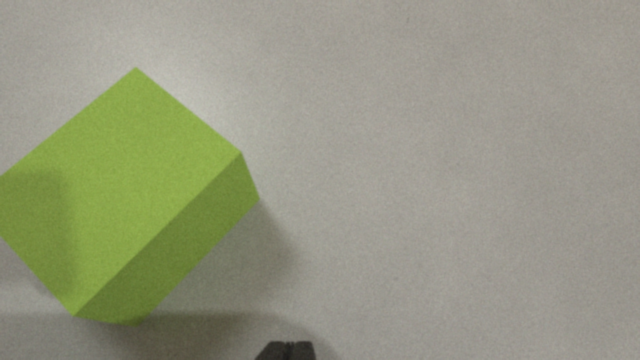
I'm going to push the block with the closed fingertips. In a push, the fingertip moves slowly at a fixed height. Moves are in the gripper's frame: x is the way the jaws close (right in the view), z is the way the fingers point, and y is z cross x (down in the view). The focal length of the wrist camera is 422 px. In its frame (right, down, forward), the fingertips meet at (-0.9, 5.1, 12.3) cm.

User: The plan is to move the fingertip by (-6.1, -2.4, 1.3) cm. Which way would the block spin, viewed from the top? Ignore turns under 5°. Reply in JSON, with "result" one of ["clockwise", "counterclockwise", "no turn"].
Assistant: {"result": "clockwise"}

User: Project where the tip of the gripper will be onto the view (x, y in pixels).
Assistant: (102, 264)

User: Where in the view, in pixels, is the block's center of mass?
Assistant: (136, 199)
